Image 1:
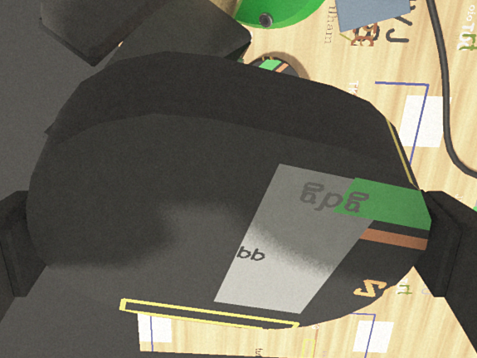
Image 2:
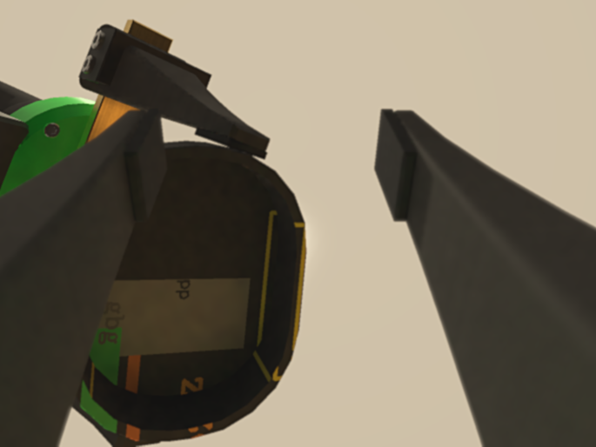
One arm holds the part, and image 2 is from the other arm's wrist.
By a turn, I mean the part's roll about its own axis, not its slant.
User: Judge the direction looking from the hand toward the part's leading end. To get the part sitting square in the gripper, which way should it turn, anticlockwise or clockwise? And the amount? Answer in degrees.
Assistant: anticlockwise, 15°
